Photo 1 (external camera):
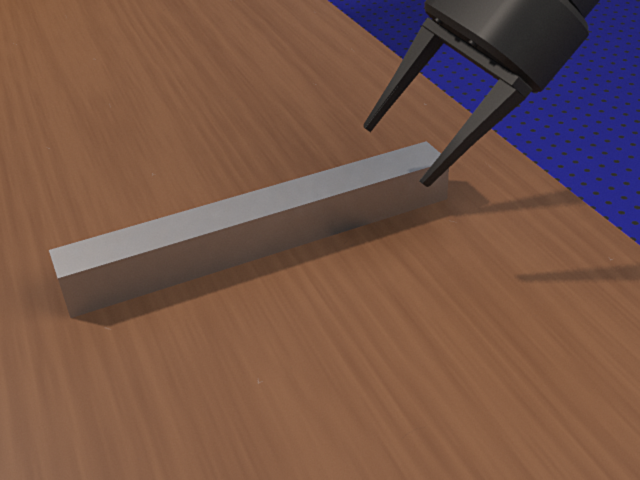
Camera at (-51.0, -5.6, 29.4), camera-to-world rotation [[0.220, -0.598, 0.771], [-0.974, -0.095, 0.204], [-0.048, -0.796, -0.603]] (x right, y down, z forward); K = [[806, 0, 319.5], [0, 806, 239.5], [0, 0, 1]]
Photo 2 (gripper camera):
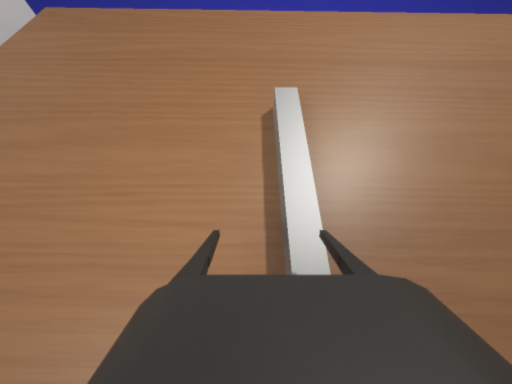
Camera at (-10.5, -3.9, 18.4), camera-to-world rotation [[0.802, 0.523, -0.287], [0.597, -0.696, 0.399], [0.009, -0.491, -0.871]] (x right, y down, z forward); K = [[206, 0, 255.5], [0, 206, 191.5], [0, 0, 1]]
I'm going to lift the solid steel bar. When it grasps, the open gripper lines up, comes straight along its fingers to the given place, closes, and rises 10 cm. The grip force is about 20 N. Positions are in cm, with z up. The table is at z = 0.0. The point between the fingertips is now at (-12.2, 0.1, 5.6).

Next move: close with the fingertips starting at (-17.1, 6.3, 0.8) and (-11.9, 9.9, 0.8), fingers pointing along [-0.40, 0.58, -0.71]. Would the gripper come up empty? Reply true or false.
false
